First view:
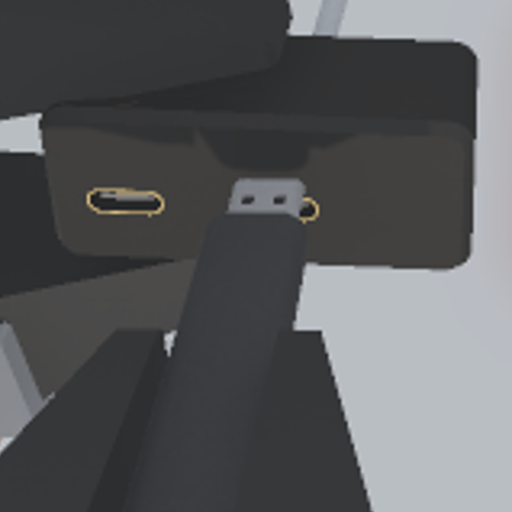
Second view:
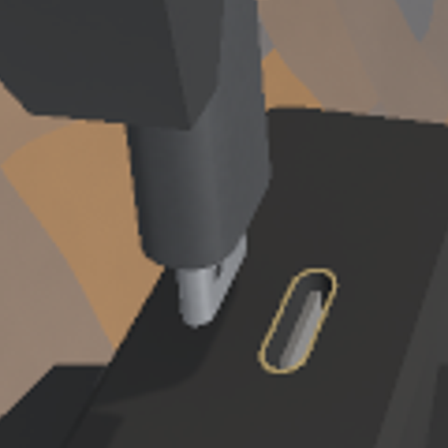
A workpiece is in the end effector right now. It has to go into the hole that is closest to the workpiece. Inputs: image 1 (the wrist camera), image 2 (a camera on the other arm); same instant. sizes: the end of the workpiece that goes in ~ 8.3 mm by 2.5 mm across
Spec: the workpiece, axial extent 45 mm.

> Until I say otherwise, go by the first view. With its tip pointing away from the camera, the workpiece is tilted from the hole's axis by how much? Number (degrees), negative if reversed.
-1
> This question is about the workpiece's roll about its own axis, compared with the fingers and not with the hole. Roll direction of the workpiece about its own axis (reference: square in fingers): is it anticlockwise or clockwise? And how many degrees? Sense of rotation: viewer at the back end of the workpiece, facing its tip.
0°
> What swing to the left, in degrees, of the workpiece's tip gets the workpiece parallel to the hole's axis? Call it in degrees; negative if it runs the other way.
-1
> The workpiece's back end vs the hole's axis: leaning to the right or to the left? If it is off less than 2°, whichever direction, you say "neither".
neither
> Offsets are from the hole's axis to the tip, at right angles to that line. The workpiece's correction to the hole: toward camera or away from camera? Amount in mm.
Away from camera, 6.3 mm.
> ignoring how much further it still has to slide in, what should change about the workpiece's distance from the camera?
make it farther
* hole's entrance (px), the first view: (280, 208)
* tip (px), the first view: (270, 185)
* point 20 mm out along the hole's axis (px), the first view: (242, 358)
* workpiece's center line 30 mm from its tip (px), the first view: (209, 442)
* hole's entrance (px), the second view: (299, 318)
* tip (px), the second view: (215, 283)
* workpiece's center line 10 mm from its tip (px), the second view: (205, 181)
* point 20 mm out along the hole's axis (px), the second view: (277, 114)
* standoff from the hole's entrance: 2.9 mm
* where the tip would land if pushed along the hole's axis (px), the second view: (219, 310)
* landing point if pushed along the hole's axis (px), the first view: (275, 167)
